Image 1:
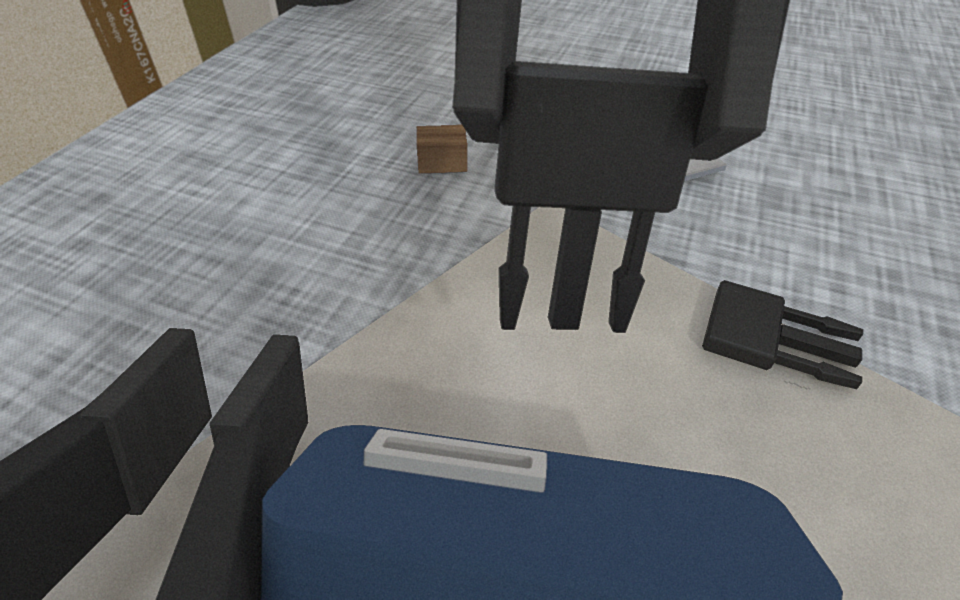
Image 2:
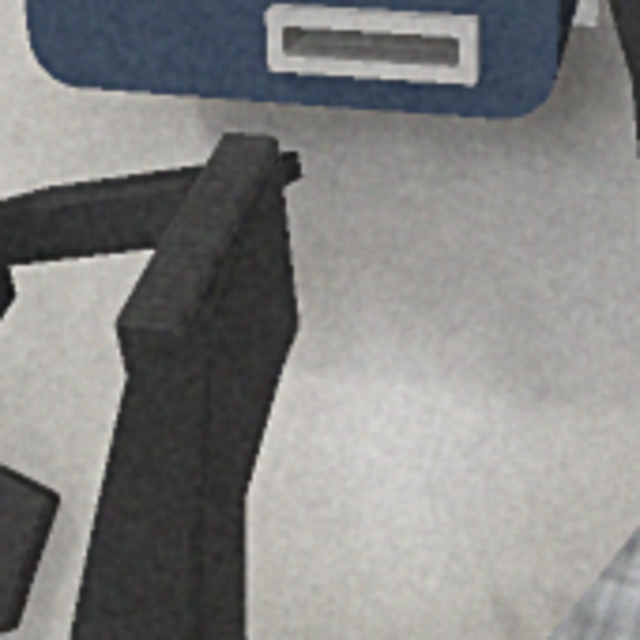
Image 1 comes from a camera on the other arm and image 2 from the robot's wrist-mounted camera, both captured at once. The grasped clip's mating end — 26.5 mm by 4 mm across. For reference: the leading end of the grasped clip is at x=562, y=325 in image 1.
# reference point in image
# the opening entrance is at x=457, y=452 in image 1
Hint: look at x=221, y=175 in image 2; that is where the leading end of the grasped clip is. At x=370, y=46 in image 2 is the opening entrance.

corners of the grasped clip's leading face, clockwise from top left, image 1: x=499, y=318, x=620, y=321, x=626, y=333, x=501, y=329
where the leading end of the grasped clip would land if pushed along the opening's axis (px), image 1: x=548, y=437
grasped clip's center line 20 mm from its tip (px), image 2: x=165, y=195
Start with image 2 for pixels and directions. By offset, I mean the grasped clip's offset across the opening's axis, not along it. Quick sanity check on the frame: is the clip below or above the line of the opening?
Below
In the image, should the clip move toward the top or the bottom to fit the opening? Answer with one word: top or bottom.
top
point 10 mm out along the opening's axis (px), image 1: x=462, y=400
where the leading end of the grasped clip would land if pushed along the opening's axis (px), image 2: x=269, y=112
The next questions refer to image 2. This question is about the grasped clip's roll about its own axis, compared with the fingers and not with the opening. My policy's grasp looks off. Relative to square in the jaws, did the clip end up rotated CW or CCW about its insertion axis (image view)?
CCW
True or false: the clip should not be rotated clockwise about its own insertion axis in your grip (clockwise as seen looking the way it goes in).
False
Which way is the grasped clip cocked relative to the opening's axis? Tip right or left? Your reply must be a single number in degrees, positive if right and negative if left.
1
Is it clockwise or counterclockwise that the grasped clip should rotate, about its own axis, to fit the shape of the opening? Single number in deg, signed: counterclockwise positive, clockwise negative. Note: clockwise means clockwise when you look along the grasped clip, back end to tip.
-13
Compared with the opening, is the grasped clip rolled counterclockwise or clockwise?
counterclockwise
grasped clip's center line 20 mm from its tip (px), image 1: x=580, y=228
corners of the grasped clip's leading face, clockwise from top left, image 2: x=142, y=172, x=298, y=150, x=302, y=179, x=147, y=200
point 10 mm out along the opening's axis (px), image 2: x=353, y=71
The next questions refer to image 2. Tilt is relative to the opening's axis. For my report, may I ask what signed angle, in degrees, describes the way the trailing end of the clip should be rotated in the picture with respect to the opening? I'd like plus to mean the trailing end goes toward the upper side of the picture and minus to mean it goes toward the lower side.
-18°
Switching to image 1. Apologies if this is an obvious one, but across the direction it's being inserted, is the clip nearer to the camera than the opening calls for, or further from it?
further
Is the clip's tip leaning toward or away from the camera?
It's leaning away from the camera.
